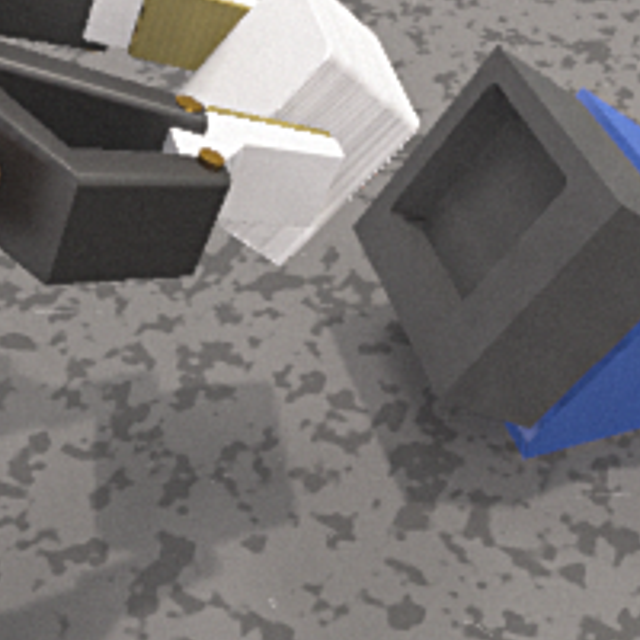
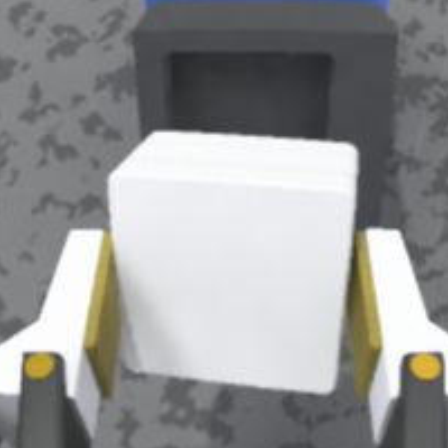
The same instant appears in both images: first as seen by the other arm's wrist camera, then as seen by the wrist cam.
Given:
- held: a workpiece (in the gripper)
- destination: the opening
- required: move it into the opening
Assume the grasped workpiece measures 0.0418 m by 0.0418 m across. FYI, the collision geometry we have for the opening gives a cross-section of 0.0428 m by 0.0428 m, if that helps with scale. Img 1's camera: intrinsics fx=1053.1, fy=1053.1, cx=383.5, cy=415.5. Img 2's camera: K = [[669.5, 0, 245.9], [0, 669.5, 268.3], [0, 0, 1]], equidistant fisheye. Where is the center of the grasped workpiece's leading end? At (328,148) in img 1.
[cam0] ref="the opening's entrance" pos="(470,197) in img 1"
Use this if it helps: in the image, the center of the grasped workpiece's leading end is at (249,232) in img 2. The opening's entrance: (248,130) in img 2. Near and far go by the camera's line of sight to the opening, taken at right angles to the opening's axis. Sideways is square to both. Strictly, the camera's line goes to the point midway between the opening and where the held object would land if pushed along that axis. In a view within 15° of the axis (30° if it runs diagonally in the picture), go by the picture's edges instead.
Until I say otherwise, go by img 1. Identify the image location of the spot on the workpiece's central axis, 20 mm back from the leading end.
(259,93)
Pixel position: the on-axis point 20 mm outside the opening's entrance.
(411,166)
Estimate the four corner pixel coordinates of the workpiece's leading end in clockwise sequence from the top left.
(374,36), (420,128), (280,267), (253,165)
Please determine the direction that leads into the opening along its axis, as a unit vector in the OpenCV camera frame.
[0.73, 0.22, 0.65]
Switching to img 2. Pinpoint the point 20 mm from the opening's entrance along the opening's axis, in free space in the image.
(246,165)
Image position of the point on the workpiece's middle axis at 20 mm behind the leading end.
(231,278)
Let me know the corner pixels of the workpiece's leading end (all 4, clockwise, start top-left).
(152,132), (355,146), (339,324), (160,305)
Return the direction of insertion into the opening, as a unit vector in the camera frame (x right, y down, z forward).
[0.04, -0.59, 0.81]
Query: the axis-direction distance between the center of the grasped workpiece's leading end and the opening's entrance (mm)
41.8 mm
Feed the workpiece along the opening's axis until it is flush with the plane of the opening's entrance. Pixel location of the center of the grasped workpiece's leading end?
(254,145)
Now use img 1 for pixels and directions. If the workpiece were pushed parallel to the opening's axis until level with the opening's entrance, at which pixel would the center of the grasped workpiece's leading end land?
(461,215)
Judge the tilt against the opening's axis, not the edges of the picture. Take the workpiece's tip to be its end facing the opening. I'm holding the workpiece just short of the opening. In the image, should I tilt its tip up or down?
Up
